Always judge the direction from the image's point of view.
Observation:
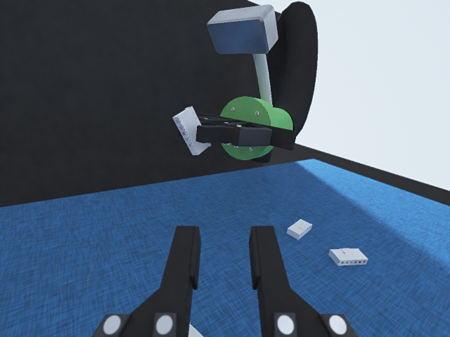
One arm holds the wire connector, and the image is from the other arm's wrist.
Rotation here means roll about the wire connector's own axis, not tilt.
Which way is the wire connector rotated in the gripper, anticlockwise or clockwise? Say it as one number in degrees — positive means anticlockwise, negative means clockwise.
+18

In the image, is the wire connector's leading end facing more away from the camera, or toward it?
Toward

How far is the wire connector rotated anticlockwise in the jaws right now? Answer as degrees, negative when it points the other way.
+18
